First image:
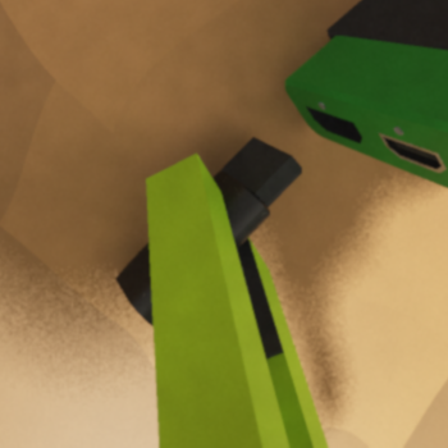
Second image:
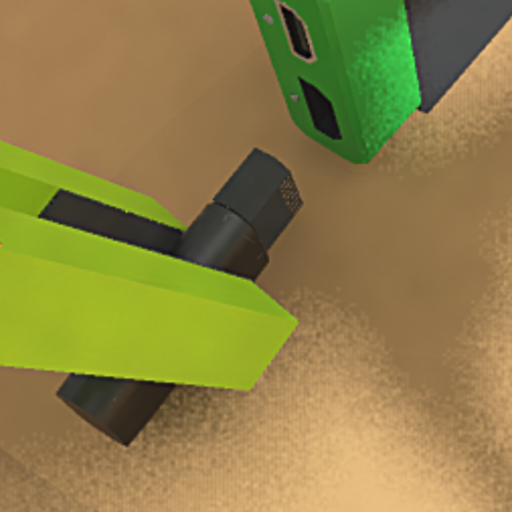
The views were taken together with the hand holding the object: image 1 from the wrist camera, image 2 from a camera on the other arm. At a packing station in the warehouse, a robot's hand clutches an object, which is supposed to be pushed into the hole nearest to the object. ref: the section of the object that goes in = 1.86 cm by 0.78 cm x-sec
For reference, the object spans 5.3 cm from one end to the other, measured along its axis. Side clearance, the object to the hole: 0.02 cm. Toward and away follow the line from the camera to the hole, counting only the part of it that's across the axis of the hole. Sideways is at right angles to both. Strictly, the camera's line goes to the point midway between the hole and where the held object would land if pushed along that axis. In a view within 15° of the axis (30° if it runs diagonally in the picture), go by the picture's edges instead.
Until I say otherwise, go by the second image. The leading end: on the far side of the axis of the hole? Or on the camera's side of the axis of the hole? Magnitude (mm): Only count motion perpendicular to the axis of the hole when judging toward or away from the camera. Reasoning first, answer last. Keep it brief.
The second image: leading end at (281, 179), hole at (321, 112)
The first image: leading end at (280, 155), hole at (335, 125)
Let g be the gap along the axis, d the offset away from the second image's camera, and s the offset to the right in the second image
s ≈ 3.3 mm
In the second image it looks 14.9 mm out along the axis: 0.94 g + 0.34 d = 14.9
In the first image it looks -3.5 mm across the axis (down is positive): -0.91 d + 0.42 s = -3.5
Solving: g = 13.9 mm, d = 5.4 mm
Answer: Far side, 5.4 mm

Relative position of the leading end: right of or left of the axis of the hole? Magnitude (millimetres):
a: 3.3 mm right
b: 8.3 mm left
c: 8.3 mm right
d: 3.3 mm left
a

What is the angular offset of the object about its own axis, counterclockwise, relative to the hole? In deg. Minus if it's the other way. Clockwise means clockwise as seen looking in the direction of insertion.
+1

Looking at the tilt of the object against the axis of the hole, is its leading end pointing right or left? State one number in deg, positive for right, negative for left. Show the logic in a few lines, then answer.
Leading end at (281, 179)
50 mm back along its center line: (106, 403)
If it were straight, that would be at (86, 390)
The difference has a component of 23.1 px right
At about 5.8 px/mm, that's 23.1 / 5.8 = 4.0 mm
Its back end leans asin(4.0 / 50) = 5° that way, so its leading end points left
Answer: -5
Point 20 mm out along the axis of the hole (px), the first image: (275, 177)
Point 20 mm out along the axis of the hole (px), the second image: (252, 185)
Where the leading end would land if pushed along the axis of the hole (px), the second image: (327, 129)
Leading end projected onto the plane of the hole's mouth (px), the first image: (320, 120)
